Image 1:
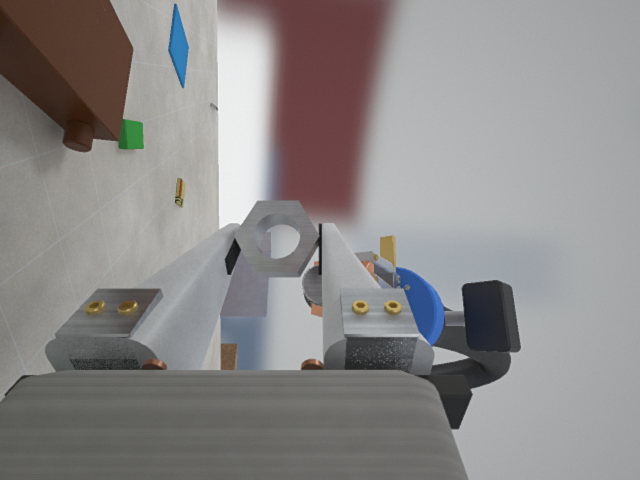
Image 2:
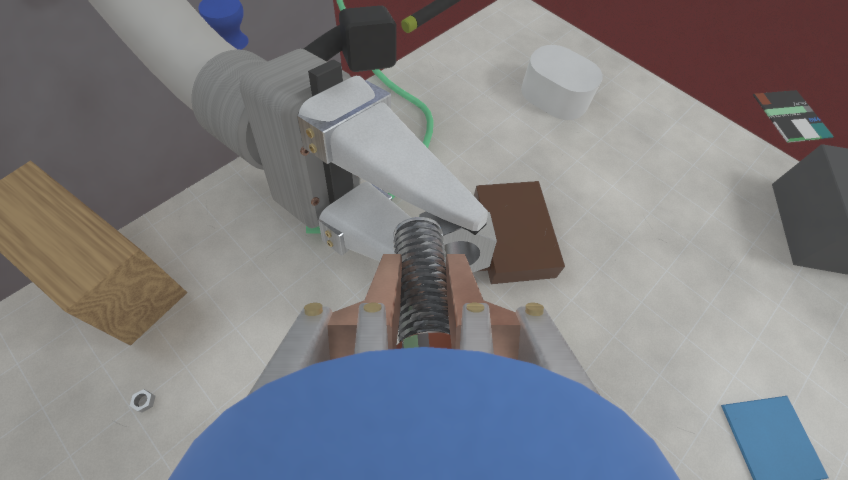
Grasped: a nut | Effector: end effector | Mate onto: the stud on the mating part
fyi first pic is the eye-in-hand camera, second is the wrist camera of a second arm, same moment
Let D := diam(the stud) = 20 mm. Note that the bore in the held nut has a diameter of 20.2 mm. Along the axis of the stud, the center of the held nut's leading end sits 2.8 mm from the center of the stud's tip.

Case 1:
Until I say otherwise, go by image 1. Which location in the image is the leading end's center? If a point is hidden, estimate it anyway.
(281, 244)

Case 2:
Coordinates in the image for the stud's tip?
(322, 283)

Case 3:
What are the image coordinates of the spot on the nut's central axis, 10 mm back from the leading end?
(278, 239)

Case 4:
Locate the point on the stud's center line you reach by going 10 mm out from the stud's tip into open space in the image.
(322, 281)

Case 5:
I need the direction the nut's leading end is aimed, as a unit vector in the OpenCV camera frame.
[0.00, 0.24, 0.97]

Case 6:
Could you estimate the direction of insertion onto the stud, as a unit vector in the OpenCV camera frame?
[0.00, 0.24, 0.97]

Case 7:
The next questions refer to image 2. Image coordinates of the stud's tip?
(417, 232)

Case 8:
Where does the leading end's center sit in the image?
(457, 255)

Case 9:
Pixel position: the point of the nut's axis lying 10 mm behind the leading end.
(454, 238)

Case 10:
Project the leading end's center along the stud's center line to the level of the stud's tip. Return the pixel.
(458, 260)

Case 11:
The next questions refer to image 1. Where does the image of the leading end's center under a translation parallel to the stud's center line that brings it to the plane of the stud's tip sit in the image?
(282, 245)

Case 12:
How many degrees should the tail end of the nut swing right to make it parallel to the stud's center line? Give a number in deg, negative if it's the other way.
0

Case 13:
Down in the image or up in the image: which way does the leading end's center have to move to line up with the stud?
down

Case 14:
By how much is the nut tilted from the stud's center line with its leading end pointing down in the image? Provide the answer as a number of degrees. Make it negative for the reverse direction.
0

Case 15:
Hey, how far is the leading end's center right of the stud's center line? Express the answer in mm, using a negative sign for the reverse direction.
-20
